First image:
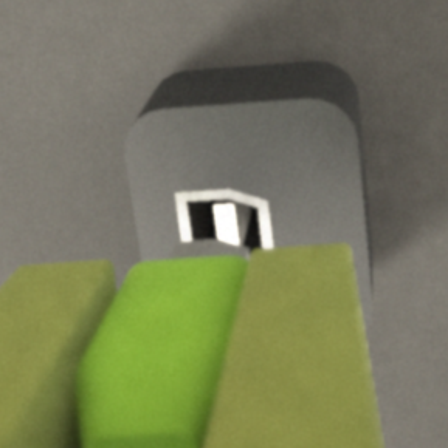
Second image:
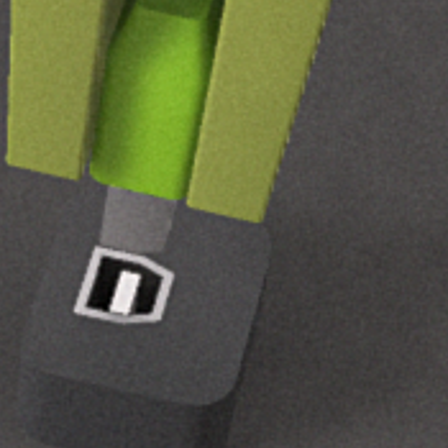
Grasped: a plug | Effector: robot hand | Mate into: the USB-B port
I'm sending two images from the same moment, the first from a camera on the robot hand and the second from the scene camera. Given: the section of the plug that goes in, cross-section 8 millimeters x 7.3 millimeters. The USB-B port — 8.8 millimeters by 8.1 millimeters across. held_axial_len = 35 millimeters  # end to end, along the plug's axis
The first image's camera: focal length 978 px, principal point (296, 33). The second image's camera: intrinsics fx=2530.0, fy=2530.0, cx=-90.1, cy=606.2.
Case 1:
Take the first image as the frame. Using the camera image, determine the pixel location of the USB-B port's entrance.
(226, 234)
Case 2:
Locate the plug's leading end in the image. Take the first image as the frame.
(216, 274)
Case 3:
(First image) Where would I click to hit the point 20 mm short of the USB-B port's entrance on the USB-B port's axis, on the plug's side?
(195, 334)
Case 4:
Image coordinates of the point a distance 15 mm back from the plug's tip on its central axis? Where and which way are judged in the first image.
(193, 347)
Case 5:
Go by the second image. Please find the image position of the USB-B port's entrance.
(125, 288)
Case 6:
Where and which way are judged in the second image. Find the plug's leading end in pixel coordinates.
(137, 230)
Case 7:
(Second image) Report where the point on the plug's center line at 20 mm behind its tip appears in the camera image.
(159, 99)
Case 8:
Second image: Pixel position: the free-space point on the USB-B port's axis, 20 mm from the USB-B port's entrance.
(138, 173)
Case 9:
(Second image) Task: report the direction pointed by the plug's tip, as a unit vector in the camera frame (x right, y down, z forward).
[-0.06, 0.61, 0.79]
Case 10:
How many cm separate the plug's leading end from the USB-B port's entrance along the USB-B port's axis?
1.0 cm
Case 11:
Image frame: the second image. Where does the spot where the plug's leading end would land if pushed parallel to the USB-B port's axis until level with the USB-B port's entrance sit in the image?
(130, 286)
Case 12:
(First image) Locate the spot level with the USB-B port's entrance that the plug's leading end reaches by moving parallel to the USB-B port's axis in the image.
(229, 229)
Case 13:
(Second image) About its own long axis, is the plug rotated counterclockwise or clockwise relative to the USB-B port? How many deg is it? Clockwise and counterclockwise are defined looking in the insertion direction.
0°
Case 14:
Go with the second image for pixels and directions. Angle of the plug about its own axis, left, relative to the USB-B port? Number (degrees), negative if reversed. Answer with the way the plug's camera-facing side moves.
0
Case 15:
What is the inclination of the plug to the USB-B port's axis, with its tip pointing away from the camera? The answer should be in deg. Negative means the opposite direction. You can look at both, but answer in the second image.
-5
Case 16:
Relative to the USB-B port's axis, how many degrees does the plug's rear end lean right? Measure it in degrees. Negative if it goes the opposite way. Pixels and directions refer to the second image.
2
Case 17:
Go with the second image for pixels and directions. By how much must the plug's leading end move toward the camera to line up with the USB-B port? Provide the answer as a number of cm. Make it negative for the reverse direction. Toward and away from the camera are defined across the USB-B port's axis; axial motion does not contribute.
0.0
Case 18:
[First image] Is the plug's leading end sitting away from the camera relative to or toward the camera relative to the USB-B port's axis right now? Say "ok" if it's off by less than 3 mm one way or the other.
ok
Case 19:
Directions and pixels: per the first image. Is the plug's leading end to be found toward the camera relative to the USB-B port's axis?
yes
